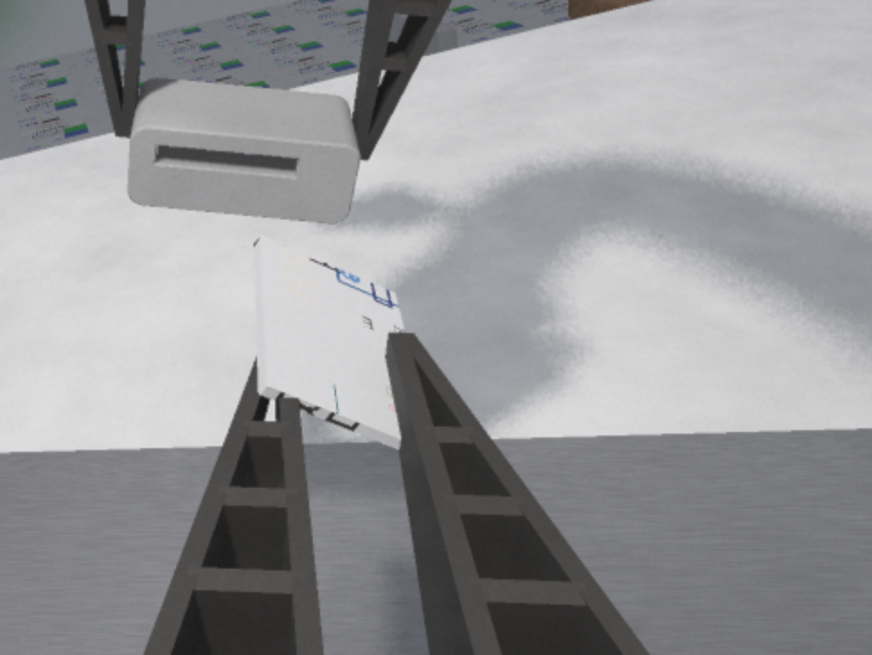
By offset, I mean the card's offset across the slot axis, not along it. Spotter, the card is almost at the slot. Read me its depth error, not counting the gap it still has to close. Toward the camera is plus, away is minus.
-2.4 mm
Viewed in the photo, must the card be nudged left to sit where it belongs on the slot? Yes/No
Yes
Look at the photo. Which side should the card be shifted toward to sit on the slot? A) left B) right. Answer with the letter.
A
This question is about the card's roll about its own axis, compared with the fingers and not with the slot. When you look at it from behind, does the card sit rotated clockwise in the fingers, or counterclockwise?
clockwise
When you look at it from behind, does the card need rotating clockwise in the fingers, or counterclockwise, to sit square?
counterclockwise
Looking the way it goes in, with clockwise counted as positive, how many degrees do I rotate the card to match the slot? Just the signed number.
-21
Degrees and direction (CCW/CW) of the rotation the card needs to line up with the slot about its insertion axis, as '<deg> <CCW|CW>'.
21 CCW
